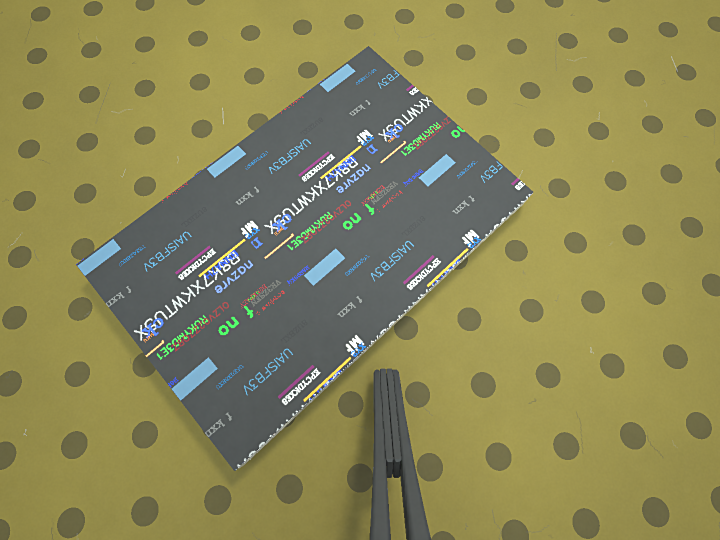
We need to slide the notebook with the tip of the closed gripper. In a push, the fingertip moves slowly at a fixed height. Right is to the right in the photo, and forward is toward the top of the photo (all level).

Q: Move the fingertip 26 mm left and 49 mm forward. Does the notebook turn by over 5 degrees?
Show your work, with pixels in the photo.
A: The push goes from [385, 376] to [316, 247].
In the photo, it goes mostly up.
The center of mass is at [312, 233].
The push's line passes through the center of mass.
Pushing up, through the center of mass, slides it with almost no turn.
Answer: No.

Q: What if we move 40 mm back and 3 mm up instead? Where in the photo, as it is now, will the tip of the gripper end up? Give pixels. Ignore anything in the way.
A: [388, 504]
